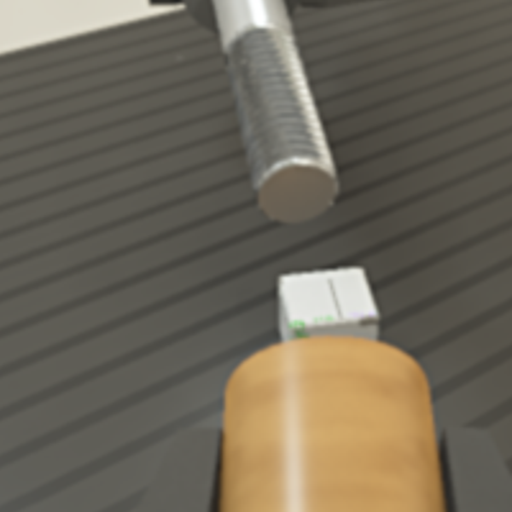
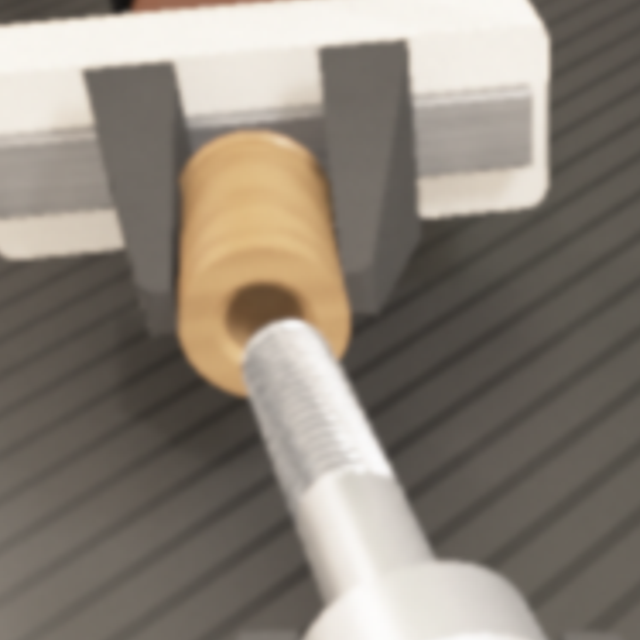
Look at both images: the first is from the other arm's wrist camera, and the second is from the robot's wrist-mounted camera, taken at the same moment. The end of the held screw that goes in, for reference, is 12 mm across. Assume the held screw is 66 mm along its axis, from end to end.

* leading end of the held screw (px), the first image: (297, 194)
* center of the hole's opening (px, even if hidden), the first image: (327, 397)
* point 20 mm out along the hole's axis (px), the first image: (321, 280)
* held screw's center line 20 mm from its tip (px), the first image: (274, 104)
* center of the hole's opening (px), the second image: (265, 326)
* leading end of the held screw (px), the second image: (285, 361)
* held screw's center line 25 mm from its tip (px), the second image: (332, 471)
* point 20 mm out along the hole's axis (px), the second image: (271, 398)
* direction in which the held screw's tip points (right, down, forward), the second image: [-0.30, -0.59, 0.75]
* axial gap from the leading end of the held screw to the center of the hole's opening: 27 mm
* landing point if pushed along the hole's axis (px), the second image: (275, 263)
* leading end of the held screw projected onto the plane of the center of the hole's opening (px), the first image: (301, 351)
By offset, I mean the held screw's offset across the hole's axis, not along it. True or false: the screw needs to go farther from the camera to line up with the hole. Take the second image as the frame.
True
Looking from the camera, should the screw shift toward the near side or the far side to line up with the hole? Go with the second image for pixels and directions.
Far side
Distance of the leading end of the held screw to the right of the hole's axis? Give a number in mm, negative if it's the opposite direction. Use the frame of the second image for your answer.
+2
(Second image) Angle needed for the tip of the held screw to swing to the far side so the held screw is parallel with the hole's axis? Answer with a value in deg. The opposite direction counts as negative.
-1
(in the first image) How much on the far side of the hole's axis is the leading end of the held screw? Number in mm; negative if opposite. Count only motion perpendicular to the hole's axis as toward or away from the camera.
-10
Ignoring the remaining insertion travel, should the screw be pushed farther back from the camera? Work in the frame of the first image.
Yes.
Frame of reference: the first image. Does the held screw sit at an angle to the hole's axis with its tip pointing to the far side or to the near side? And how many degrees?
1 degree to the far side
